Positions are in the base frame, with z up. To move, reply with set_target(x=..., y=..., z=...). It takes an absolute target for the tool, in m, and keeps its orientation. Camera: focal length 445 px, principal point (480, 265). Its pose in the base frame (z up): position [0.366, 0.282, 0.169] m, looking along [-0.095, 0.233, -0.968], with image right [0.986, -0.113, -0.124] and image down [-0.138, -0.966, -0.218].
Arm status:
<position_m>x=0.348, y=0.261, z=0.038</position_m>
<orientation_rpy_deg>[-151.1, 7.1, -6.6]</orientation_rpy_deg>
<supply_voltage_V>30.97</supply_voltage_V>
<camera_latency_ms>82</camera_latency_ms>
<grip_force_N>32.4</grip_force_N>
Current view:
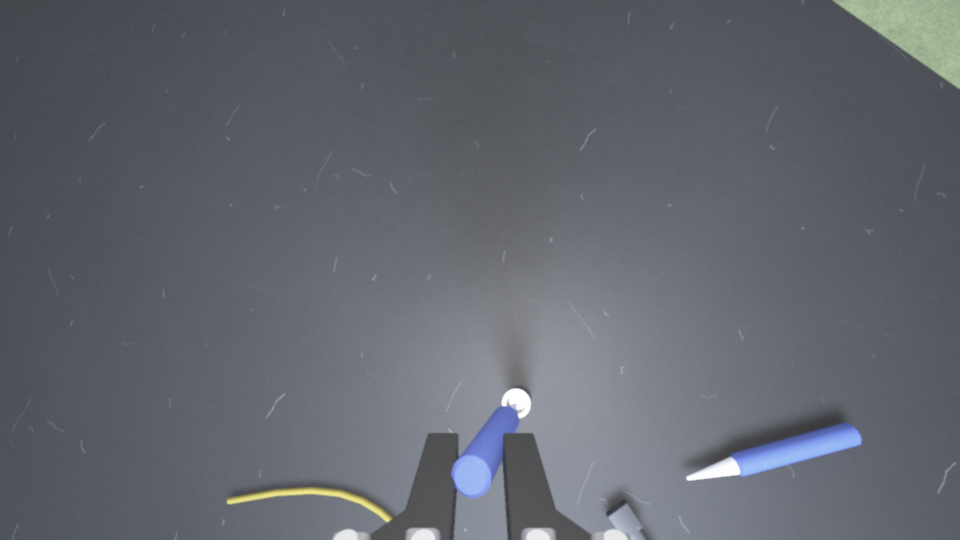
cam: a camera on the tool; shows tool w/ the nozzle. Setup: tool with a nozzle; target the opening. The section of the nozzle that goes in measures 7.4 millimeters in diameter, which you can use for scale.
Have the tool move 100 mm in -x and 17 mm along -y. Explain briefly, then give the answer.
Now at x=0.348, y=0.261, z=0.038
Move by x=-0.100, y=-0.017, z=0.000
x: 0.348 - 0.100 = 0.248
y: 0.261 - 0.017 = 0.244
z: 0.038 + 0.000 = 0.038
Final answer: set_target(x=0.248, y=0.244, z=0.038)
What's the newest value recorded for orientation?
[-151.1, 7.1, -6.6]
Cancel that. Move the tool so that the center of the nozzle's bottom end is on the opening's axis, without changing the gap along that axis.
set_target(x=0.348, y=0.261, z=0.038)
